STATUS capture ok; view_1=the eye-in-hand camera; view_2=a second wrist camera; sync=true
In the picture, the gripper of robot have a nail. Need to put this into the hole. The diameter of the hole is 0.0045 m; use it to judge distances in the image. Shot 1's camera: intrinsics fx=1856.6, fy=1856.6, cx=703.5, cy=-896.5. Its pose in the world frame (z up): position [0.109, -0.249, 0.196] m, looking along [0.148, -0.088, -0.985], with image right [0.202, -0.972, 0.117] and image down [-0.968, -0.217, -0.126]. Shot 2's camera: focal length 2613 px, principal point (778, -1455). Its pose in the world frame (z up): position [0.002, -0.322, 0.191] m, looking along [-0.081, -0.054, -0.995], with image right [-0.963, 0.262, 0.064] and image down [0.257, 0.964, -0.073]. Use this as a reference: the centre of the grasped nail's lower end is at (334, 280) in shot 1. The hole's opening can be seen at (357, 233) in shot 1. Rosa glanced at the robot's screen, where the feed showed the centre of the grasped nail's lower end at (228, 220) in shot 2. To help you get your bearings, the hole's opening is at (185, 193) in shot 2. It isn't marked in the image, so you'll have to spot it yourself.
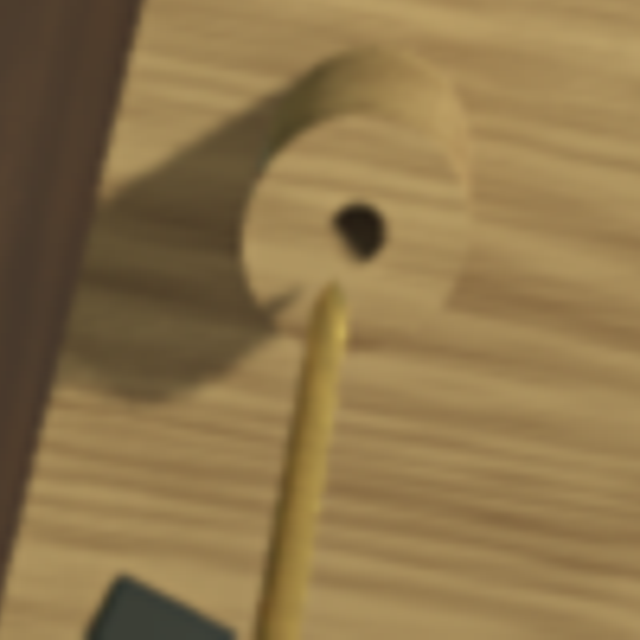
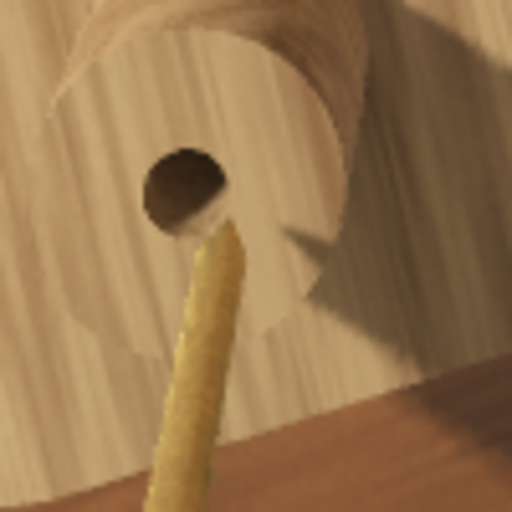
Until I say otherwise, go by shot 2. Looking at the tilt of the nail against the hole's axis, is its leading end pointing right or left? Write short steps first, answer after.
Leading end at (228, 220)
20 mm back along its center line: (182, 472)
If it were straight, that would be at (162, 478)
The difference has a component of 17.6 px right
At about 22.84 px/mm, that's 17.6 / 22.84 = 0.8 mm
Its back end leans asin(0.8 / 20) = 2° that way, so its leading end points left
=> left

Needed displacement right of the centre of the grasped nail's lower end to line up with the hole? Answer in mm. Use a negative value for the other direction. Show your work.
Leading end at (228, 220), hole at (185, 193)
Gap along the axis ≈ 2.2 mm
Pushed straight in, it lands at (234, 196)
Its miss has a component of 48.7 px right
Scale that way ≈ 19.17 px/mm
Offset = 48.7 / 19.17 = 2.5 mm
=> -2.5

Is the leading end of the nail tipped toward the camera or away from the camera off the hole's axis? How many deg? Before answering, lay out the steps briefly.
If it were straight, the nail would be seen about 29° from end-on
It's seen about 28° from end-on
Its back end leans 29 - 28 = 1° toward the camera, so its leading end points away from the camera
=> away, 1°

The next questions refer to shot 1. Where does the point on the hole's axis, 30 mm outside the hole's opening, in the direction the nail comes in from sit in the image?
(322, 478)

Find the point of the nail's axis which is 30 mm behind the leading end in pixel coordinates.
(286, 569)

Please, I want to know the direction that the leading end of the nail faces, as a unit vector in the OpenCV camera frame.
[-0.11, 0.08, 0.99]

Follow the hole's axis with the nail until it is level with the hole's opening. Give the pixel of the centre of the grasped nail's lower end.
(337, 265)
